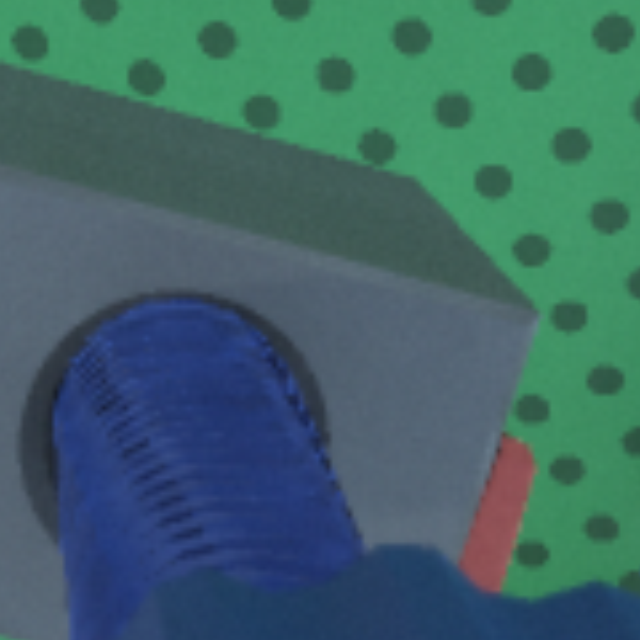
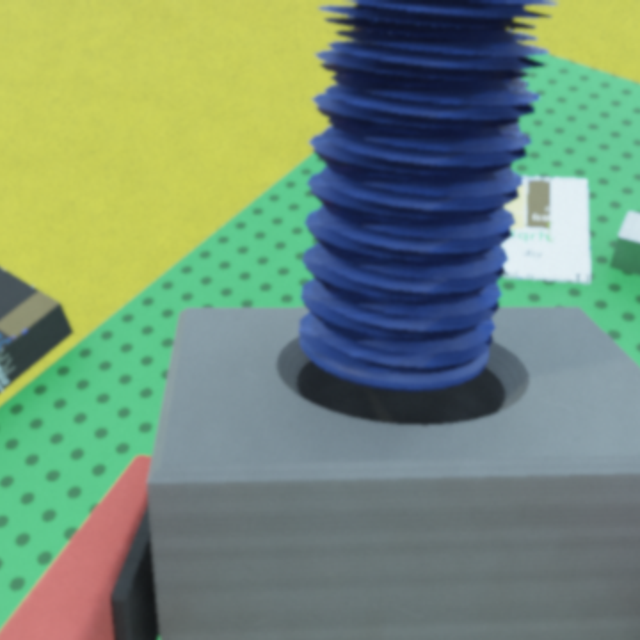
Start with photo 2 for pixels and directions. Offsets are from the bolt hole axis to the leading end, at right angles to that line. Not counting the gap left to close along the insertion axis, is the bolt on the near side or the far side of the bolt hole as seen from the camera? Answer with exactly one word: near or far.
far

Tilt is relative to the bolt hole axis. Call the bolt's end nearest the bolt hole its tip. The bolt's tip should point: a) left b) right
b

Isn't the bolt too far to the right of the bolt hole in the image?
No

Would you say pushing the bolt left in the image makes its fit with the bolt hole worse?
Yes

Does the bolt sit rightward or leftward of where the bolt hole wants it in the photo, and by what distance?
Leftward, 1 mm
